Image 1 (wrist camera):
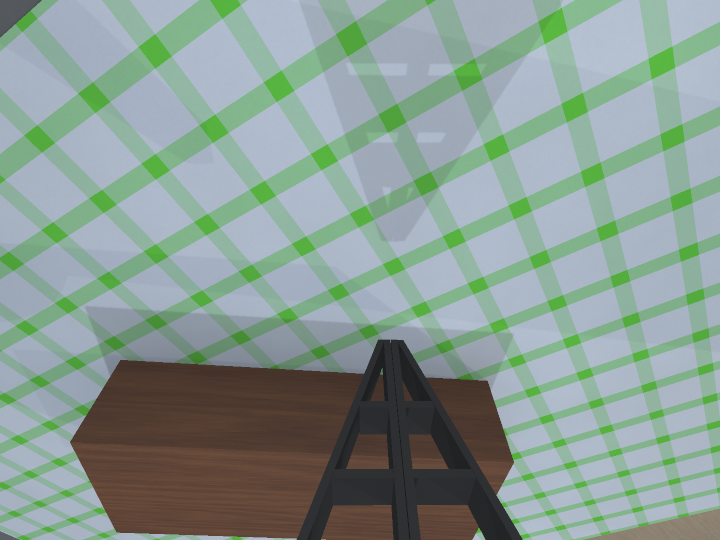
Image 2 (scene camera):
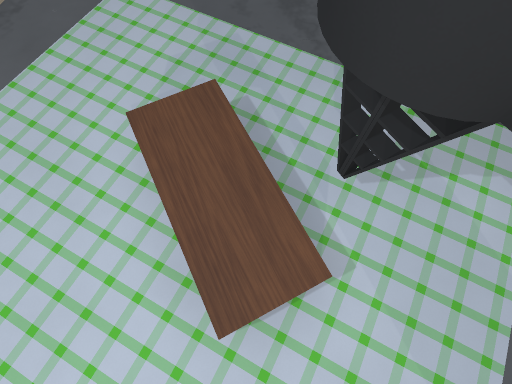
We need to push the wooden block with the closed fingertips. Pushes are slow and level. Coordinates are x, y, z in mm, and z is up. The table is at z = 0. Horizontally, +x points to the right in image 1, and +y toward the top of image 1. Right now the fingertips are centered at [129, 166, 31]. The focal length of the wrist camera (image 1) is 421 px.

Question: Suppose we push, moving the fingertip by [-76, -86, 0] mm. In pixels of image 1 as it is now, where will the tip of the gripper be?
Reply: [196, 502]

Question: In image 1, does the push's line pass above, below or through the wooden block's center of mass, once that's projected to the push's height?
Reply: Above it

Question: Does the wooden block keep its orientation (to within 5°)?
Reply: No.
